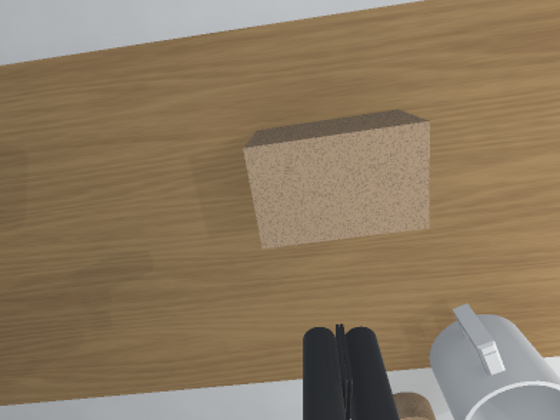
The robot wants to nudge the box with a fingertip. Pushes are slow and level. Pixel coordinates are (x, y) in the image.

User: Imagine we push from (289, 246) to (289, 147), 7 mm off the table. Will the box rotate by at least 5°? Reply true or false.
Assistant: true
